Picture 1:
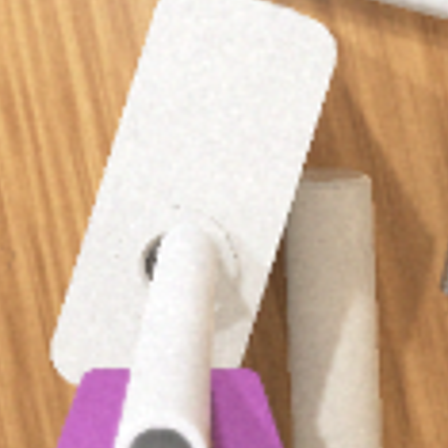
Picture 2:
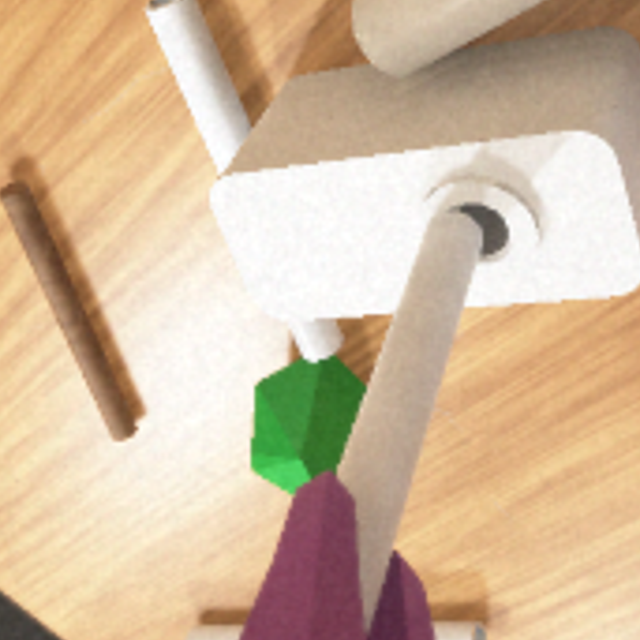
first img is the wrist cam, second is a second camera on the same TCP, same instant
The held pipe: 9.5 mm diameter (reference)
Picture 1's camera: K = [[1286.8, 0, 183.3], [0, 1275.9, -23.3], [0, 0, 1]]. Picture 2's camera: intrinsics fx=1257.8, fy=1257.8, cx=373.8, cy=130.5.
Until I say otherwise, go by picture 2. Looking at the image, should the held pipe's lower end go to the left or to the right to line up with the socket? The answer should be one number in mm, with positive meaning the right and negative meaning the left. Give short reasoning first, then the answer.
Tip at [454, 234], socket at [476, 233]
Gap along the axis ≈ 1.3 mm
Pushed straight in, it lands at [456, 230]
Its miss has a component of 20.6 px to the left
Scale that way ≈ 6.25 px/mm
Offset = 20.6 / 6.25 = 3.3 mm
Answer: 3.3
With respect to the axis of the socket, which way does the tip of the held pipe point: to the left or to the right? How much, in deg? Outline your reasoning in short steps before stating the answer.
Tip at [454, 234]
50 mm back along its center line: [377, 469]
If it were straight, that would be at [365, 461]
The difference has a component of 14.5 px to the right
At about 7.84 px/mm, that's 14.5 / 7.84 = 1.8 mm
Its tail end leans asin(1.8 / 50) = 2° that way, so its tip points to the left
Answer: left, 2°
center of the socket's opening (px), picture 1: [175, 267]
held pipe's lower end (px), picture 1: [187, 252]
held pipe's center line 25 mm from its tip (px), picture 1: [182, 295]
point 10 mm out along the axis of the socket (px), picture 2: [463, 271]
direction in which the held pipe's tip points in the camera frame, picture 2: [0.25, -0.53, 0.81]
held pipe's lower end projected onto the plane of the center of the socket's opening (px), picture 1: [187, 250]
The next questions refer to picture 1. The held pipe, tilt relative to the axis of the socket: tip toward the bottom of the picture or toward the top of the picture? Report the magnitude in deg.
up, 1°
